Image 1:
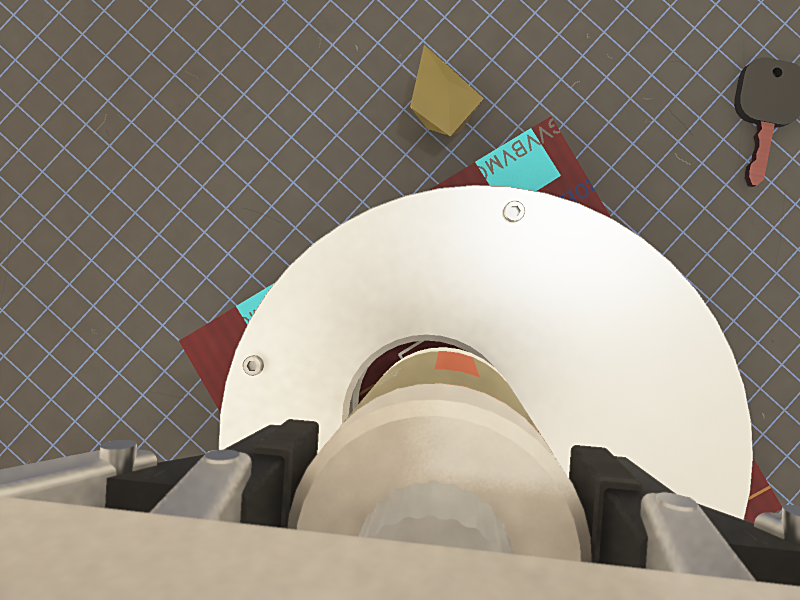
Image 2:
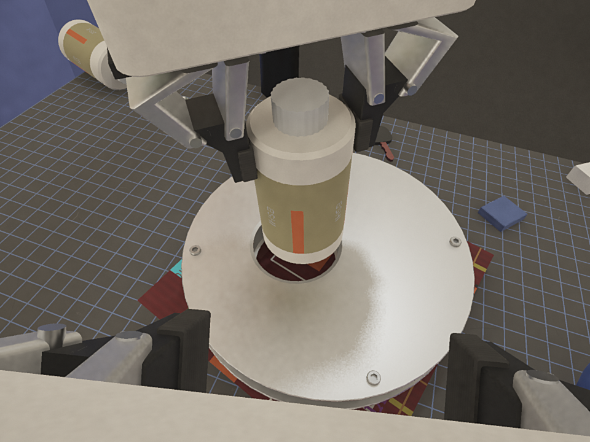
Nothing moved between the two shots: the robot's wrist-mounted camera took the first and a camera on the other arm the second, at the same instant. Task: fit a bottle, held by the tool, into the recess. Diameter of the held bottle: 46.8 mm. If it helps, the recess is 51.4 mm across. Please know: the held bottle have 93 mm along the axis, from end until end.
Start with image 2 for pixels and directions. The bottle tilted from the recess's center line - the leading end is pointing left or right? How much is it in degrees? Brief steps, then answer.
Leading end at (303, 231)
50 mm back along its center line: (301, 171)
If it were straight, that would be at (304, 172)
The difference has a component of 3.1 px left
At about 2.05 px/mm, that's 3.1 / 2.05 = 1.5 mm
Its rear end leans asin(1.5 / 50) = 2° that way, so its leading end points right
Final answer: 2° right
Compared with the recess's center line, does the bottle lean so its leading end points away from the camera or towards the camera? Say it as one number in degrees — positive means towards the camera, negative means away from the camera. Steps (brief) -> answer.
If it were straight, the bottle would be seen about 36° from end-on
It's seen about 36° from end-on
Its rear end leans 36 - 36 = 0°
Final answer: 0
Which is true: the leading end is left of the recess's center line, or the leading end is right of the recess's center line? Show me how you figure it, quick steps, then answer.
Leading end at (303, 231), recess at (295, 242)
Gap along the axis ≈ 6.7 mm
Pushed straight in, it lands at (302, 238)
Its miss has a component of 6.9 px right
Scale that way ≈ 1.66 px/mm
Offset = 6.9 / 1.66 = 4.2 mm
Final answer: right
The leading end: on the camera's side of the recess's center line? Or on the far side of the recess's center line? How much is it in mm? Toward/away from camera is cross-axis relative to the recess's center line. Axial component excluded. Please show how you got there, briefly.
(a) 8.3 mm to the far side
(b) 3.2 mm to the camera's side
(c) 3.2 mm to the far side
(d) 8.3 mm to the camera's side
Image 2: leading end at (303, 231), recess at (295, 242)
Image 1: leading end at (442, 422), recess at (426, 420)
Let g be the gap along the axis, d the offset away from image 2's camera, and s the offset to the right in image 2
s ≈ 4.1 mm
In image 2 it looks 6.4 mm out along the axis: 0.56 g + 0.83 d - 0.01 s = 6.4
In image 1 it looks 0.1 mm out along the axis: 0.26 g - 0.91 d + 0.31 s = 0.1
Solving: g = 6.7 mm, d = 3.2 mm
Final answer: c
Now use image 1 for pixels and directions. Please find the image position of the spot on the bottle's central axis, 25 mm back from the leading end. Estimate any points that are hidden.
(441, 446)
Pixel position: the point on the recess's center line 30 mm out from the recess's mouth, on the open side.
(424, 450)
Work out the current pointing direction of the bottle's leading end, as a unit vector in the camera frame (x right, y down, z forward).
[0.10, -0.01, 0.99]
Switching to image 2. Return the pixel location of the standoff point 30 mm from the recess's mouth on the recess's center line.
(296, 211)
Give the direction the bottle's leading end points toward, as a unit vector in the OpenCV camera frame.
[0.03, 0.61, 0.79]
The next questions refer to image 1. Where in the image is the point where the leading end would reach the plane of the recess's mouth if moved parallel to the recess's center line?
(442, 416)
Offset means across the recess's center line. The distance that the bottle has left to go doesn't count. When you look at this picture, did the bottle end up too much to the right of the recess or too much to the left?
right
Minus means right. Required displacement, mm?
5.1 mm
